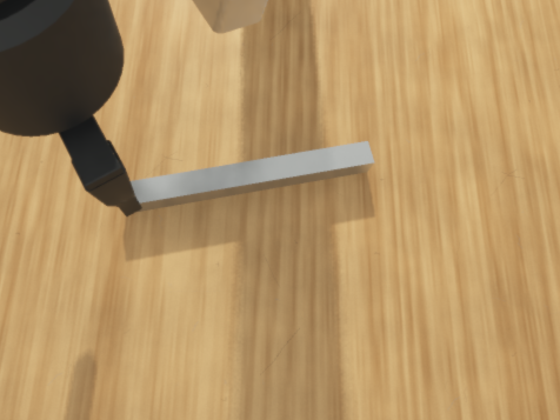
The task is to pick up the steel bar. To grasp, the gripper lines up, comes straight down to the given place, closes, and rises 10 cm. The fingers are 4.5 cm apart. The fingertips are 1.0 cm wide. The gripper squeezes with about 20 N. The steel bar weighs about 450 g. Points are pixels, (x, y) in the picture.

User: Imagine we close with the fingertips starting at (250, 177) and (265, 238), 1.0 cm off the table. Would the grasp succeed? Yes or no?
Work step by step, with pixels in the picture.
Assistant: Way in: a finger hits the steel bar at (243, 171).
Answer: No
